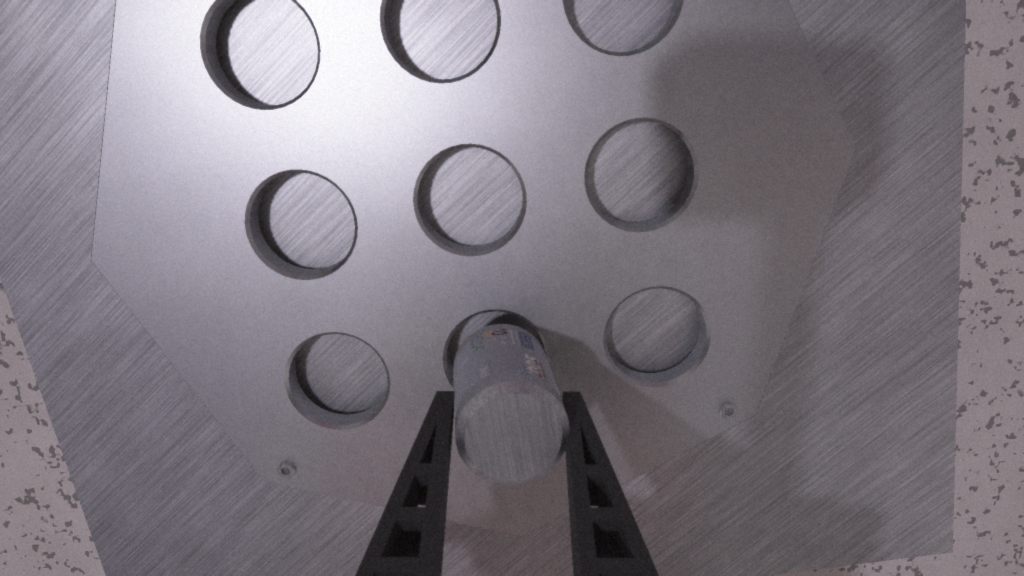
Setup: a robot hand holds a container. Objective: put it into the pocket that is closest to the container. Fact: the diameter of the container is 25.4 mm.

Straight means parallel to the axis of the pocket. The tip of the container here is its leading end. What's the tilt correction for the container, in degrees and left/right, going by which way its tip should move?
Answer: 5° right
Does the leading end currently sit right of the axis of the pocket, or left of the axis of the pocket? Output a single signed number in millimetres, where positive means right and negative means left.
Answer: 1.1
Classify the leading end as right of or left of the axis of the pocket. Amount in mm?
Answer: Right, 1.1 mm
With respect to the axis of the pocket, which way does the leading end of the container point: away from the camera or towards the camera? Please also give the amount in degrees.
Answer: 0°
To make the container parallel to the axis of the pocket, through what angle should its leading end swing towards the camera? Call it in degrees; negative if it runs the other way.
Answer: 0
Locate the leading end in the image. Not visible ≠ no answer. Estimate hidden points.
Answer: (499, 365)
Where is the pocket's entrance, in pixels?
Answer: (496, 360)
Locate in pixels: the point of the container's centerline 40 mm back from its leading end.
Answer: (513, 437)
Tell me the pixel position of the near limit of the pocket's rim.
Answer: (498, 312)
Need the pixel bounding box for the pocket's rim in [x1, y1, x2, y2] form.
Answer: [446, 312, 545, 405]
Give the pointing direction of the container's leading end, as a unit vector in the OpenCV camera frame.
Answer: [-0.09, -0.28, 0.95]
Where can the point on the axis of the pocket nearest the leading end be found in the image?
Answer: (495, 365)
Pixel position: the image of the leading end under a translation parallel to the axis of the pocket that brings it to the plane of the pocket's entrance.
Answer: (500, 359)
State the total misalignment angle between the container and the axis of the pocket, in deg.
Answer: 5°
